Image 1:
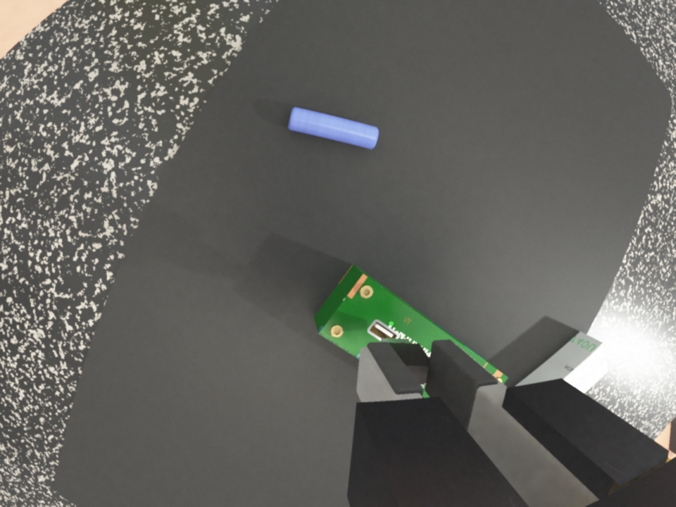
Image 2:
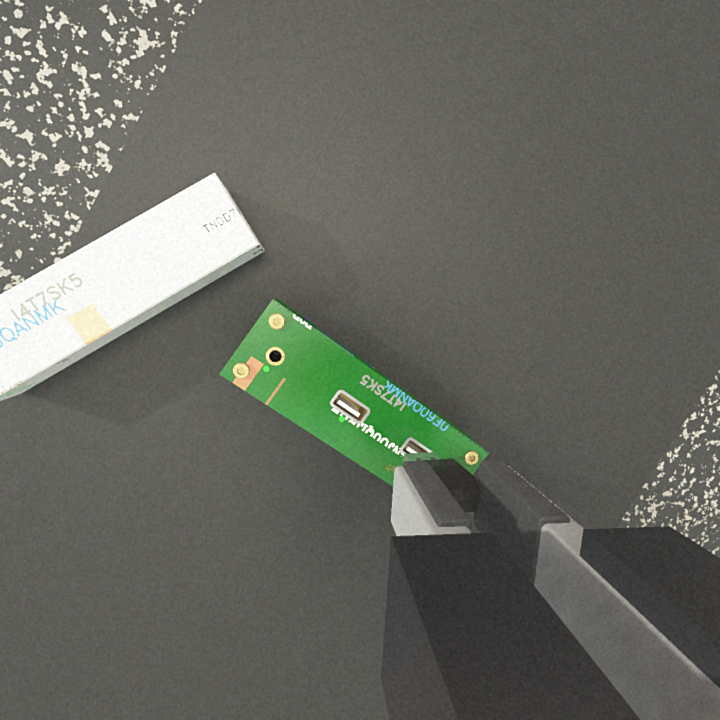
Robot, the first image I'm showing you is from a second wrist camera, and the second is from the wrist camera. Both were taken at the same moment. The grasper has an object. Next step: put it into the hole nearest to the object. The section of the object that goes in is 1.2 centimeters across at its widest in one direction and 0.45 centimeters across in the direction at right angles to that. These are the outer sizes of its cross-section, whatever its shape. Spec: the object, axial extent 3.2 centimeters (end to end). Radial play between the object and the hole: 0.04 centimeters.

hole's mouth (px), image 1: [383, 333]
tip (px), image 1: [394, 343]
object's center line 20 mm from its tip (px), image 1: [403, 362]
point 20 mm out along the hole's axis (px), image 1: [397, 350]
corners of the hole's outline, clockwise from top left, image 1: [376, 321], [397, 335], [390, 344], [369, 330]
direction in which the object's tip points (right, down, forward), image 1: [-0.03, -0.13, 0.99]
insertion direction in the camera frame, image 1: [-0.16, -0.15, 0.98]
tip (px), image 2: [418, 458]
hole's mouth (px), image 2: [418, 453]
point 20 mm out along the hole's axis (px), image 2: [434, 475]
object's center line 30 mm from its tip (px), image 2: [457, 498]
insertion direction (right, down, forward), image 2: [-0.16, -0.15, 0.98]
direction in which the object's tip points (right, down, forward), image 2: [-0.28, -0.17, 0.95]
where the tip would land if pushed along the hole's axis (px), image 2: [412, 449]
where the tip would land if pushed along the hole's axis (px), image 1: [388, 336]
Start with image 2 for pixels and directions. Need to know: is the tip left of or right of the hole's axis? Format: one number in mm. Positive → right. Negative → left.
-2.5
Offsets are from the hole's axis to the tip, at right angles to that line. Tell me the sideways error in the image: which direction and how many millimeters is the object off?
Left, 2.5 mm
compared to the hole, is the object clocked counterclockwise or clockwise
counterclockwise
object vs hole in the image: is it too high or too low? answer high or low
high
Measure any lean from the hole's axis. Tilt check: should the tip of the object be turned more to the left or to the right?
right
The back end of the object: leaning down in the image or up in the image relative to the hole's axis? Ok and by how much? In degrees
down, 2°
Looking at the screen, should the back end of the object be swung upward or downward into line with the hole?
upward
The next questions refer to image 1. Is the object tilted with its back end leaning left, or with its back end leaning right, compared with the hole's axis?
left
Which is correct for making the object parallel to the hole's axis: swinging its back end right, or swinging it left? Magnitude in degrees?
right, 7°
